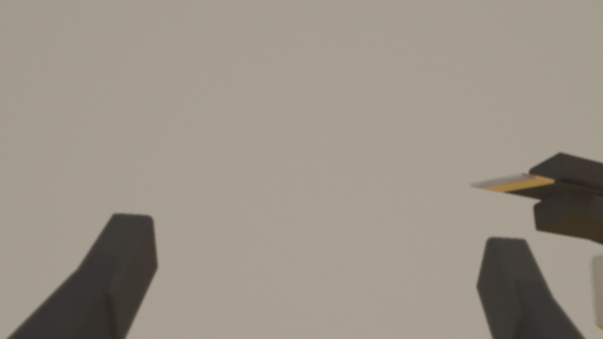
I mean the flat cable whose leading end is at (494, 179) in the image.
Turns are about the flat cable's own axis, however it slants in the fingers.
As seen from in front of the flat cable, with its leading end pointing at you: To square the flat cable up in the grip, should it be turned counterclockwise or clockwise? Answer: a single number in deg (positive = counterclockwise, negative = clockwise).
+14
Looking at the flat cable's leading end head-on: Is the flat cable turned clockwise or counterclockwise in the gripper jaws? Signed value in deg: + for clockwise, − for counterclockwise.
+14
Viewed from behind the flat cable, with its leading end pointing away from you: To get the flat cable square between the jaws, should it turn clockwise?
Yes
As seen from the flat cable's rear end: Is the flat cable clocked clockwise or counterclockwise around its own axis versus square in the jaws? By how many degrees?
14° counterclockwise
